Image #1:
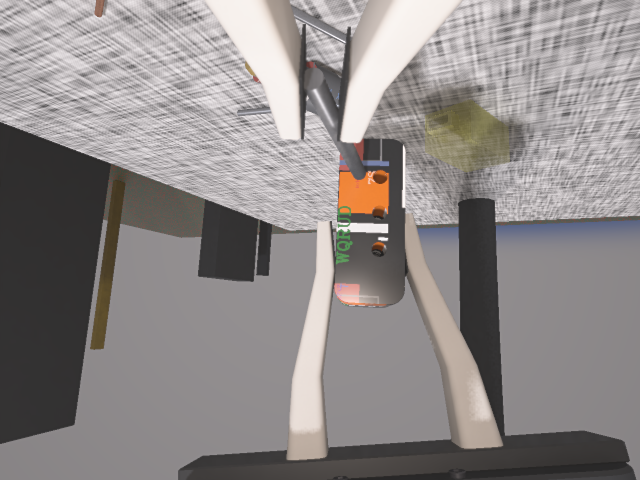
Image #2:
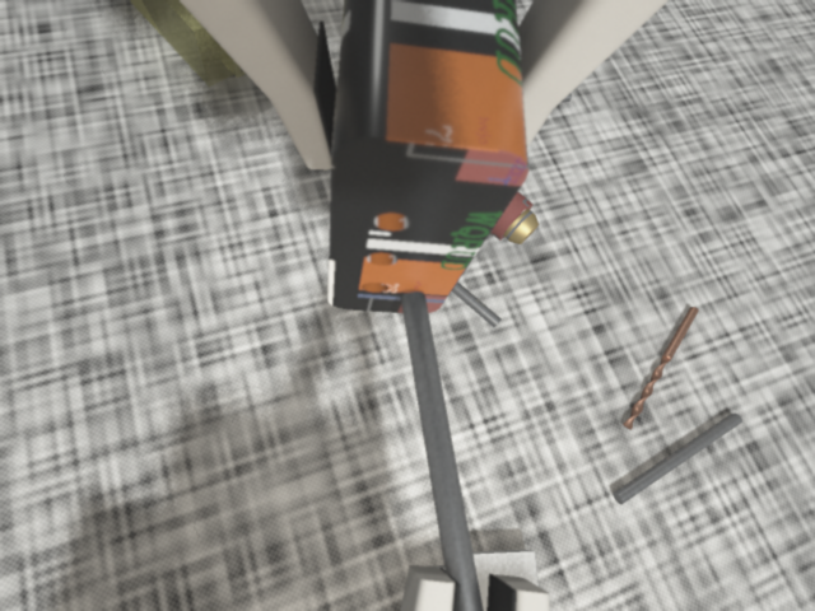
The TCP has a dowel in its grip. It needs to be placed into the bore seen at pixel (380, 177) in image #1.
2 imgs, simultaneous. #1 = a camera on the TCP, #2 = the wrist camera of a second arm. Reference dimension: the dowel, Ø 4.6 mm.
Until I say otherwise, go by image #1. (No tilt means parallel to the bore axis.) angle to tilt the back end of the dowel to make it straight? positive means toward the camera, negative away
-5°
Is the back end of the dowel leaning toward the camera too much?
Yes
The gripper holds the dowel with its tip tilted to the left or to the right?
The tip is tilted to the right.
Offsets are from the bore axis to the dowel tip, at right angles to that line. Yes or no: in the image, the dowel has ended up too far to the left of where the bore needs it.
Yes
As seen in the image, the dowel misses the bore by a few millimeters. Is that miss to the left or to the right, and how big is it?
To the left, 7.1 mm
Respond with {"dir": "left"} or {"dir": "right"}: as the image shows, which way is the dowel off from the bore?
{"dir": "left"}
